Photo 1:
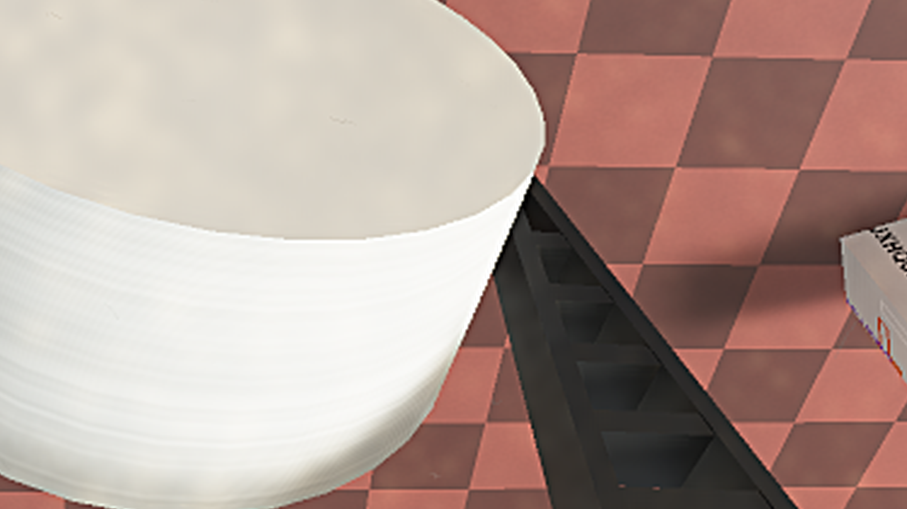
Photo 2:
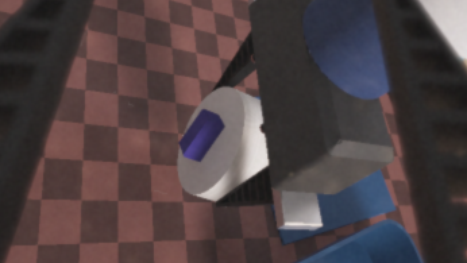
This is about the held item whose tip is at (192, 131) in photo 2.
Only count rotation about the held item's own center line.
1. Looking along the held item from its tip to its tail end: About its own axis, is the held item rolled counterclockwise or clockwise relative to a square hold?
counterclockwise
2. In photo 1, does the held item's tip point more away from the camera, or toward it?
away
